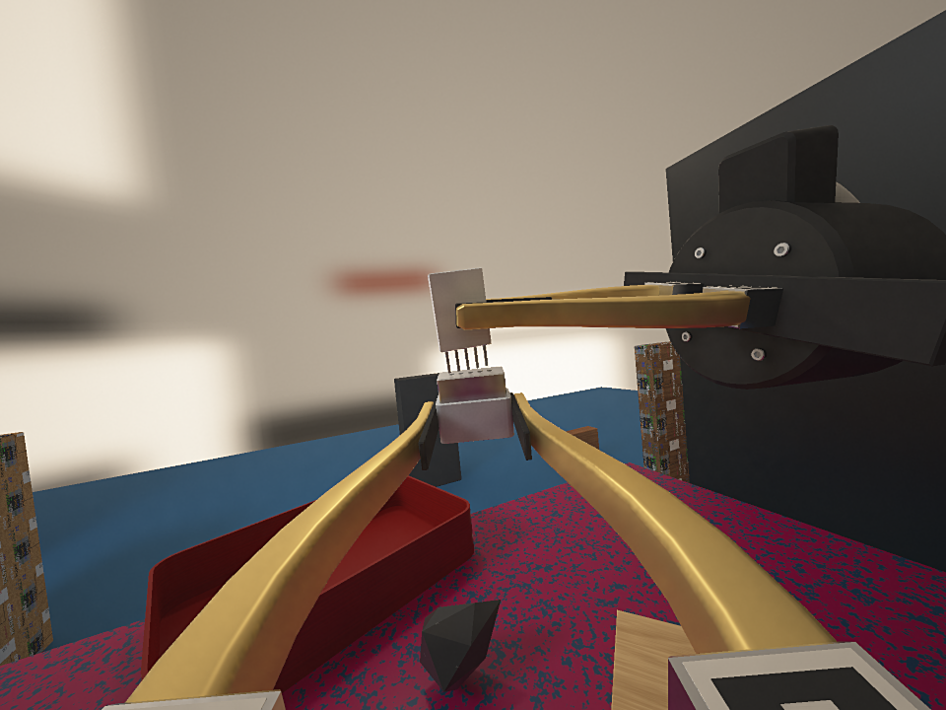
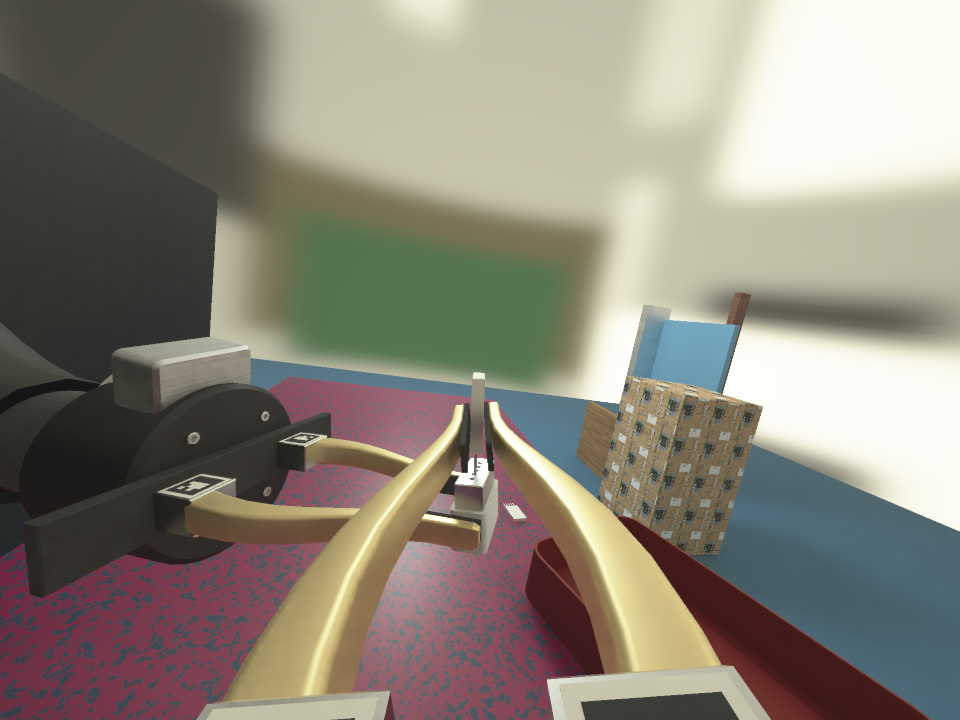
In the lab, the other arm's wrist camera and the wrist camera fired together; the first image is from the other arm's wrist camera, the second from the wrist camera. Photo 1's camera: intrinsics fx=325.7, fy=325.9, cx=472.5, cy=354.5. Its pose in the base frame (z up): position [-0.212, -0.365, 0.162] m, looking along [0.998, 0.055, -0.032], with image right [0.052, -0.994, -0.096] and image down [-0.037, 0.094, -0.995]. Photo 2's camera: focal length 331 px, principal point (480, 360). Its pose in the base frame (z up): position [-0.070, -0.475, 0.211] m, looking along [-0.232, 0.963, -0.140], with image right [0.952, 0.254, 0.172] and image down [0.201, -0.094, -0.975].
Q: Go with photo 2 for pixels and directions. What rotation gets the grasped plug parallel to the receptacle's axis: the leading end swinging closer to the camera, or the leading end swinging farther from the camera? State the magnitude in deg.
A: 1.2 deg farther

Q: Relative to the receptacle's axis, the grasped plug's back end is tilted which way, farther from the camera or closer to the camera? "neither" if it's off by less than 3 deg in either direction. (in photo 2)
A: neither

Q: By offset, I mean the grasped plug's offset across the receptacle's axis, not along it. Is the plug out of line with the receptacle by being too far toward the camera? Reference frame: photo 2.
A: No

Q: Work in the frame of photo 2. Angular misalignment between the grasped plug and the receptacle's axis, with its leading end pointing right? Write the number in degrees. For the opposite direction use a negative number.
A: -2.1

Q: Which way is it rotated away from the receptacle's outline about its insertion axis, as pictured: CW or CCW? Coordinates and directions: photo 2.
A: CCW

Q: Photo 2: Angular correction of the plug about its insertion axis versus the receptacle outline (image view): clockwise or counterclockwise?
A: clockwise
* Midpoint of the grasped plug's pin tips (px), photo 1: (468, 369)
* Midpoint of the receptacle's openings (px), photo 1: (470, 372)
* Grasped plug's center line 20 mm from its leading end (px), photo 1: (460, 314)
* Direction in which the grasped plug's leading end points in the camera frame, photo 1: [0.13, 0.98, 0.18]
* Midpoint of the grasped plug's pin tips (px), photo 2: (475, 466)
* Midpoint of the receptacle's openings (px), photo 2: (476, 470)
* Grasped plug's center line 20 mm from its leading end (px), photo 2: (477, 415)
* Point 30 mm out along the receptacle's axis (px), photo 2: (476, 393)
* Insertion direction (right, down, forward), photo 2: [0.00, 1.00, 0.10]
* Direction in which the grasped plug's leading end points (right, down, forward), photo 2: [-0.04, 1.00, 0.07]
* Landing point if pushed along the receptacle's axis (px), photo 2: (475, 469)
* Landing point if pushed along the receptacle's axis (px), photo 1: (468, 372)
